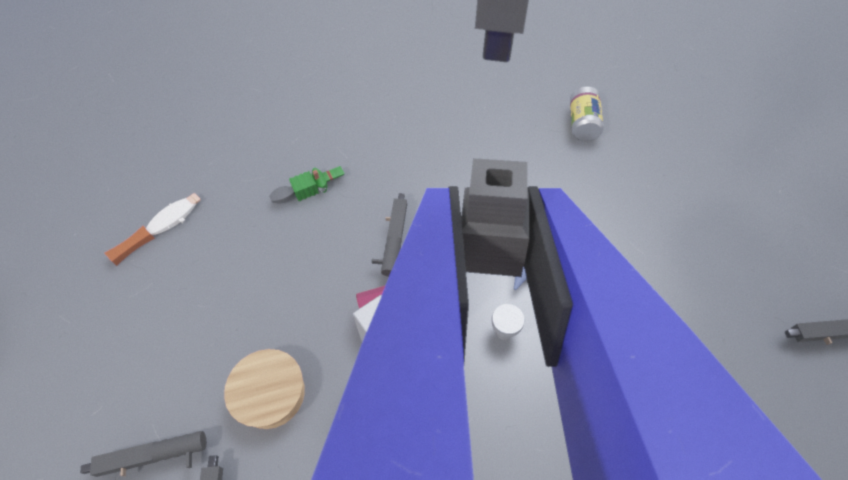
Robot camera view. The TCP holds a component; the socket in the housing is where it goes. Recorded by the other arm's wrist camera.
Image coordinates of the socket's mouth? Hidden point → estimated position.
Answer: (499, 177)
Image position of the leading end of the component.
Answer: (497, 54)
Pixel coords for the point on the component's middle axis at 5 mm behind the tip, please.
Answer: (500, 26)
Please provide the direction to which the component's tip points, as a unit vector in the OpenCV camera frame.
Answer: [-0.02, 0.67, 0.74]
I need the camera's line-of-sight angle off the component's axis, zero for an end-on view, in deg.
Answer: 62
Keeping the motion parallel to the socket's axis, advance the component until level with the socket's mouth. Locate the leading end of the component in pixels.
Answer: (487, 161)
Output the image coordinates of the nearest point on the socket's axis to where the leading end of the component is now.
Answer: (511, 69)
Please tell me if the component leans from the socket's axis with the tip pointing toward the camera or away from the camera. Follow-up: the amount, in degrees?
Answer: 0 deg
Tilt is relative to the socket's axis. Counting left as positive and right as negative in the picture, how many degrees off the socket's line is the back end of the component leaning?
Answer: -2°
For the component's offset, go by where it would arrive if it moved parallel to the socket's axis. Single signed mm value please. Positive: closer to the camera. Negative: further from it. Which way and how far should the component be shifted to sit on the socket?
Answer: 4.7
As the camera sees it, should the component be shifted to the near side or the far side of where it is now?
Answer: the near side
